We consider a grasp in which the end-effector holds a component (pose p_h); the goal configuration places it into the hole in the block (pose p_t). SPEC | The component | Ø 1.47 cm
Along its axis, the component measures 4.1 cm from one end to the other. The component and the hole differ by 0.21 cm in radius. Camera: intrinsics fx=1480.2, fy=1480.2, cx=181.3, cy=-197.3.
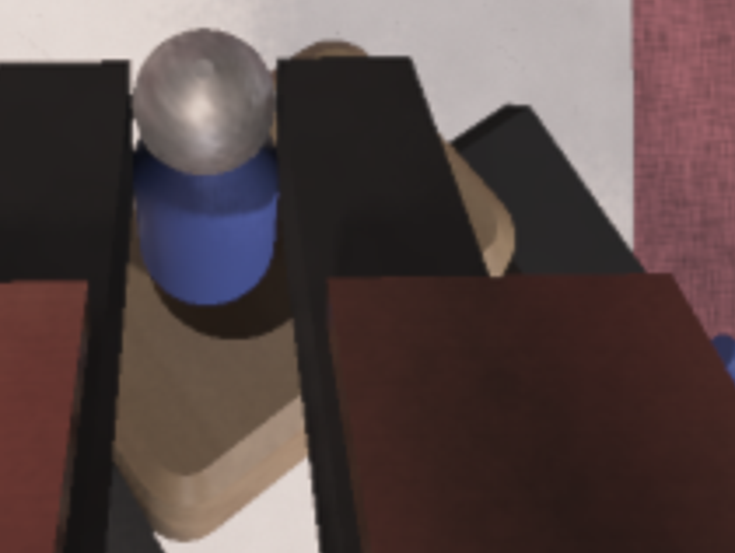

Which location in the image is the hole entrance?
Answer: [232, 253]

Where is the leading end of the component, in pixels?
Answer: [206, 239]

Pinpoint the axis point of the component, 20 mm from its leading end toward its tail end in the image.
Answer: [205, 165]

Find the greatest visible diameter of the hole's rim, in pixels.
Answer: 172

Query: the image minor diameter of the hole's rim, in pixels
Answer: 166

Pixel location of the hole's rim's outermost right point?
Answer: [317, 260]

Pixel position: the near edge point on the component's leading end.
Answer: [201, 301]

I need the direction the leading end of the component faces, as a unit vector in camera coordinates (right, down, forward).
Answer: [0.02, 0.60, 0.80]

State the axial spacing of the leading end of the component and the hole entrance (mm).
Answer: 1.9

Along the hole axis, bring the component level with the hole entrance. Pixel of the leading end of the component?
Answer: [206, 245]

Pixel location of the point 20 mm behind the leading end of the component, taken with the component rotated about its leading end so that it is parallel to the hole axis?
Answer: [210, 166]

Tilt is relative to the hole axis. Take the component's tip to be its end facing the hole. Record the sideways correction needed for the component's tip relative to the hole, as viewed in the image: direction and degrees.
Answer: Left, 2°

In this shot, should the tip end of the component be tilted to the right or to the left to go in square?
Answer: It should be tilted to the left.

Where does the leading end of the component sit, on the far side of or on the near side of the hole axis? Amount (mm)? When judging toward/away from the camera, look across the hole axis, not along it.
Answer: 0.6 mm to the far side

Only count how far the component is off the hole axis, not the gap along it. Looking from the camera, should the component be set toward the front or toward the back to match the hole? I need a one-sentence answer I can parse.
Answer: It should be set toward the front.
